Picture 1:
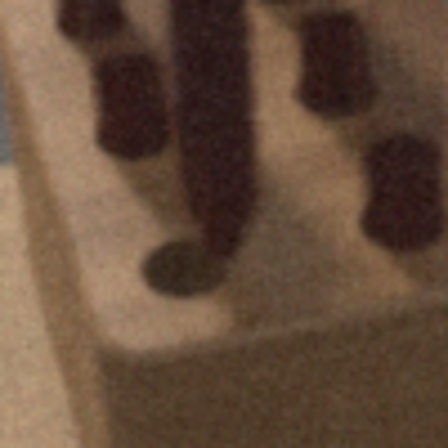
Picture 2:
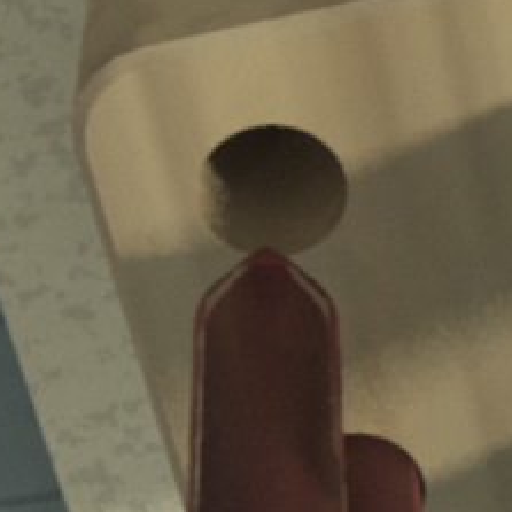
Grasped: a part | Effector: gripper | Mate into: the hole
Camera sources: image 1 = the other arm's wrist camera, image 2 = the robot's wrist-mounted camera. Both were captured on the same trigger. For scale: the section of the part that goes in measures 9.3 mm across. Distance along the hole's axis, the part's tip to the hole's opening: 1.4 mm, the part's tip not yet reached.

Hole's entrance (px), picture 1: (185, 268)
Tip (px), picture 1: (226, 259)
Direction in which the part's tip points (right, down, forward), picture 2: [0.00, -0.48, 0.88]
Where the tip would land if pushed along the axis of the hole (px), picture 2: (266, 250)
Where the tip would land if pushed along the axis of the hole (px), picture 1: (226, 268)
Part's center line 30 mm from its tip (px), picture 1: (208, 35)
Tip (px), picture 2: (266, 261)
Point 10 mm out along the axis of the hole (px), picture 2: (272, 267)

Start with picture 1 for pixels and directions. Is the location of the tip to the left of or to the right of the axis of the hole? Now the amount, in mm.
Right, 4.5 mm

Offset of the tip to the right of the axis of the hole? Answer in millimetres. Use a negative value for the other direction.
4.5
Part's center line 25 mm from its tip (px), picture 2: (266, 474)
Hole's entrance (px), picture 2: (272, 191)

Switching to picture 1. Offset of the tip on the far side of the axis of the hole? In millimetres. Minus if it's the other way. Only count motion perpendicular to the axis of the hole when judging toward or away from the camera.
-0.6
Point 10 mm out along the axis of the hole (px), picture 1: (178, 198)

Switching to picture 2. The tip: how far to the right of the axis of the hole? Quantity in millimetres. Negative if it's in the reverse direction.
-0.4

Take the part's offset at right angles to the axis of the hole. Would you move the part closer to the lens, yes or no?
Yes

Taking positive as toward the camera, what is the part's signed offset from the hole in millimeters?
-4.5 mm
